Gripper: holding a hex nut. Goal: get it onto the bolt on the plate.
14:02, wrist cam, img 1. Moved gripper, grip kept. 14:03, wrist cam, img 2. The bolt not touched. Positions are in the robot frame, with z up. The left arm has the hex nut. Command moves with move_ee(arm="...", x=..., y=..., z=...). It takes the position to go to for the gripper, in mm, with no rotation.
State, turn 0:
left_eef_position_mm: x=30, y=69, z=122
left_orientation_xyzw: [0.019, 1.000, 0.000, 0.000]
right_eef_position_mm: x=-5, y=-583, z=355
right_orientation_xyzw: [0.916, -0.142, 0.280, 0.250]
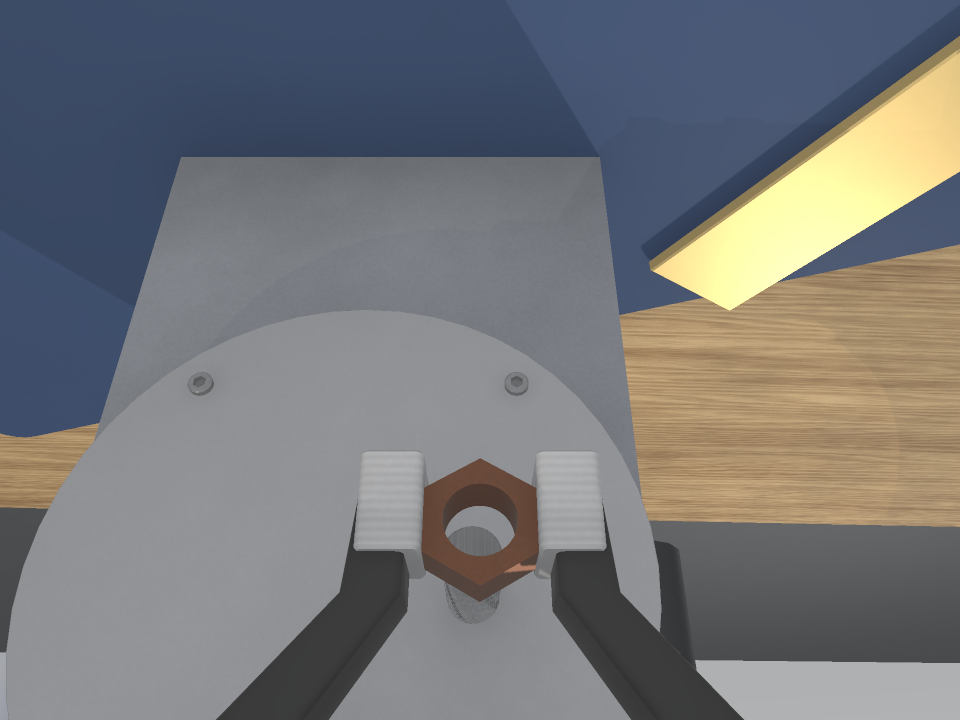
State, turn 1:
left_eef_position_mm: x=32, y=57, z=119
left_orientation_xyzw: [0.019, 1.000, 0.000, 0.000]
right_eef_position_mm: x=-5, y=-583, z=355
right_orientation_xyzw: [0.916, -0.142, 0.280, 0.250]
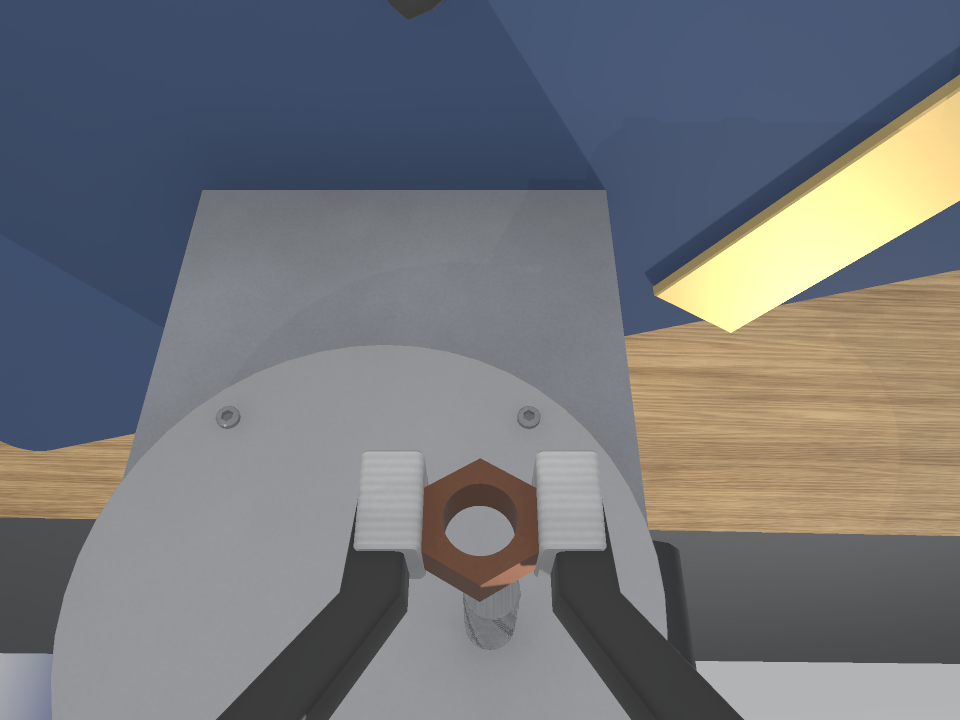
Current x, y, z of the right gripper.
x=-5, y=-583, z=355
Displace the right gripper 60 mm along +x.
move_ee(arm="right", x=55, y=-583, z=355)
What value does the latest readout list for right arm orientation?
[0.916, -0.142, 0.280, 0.250]
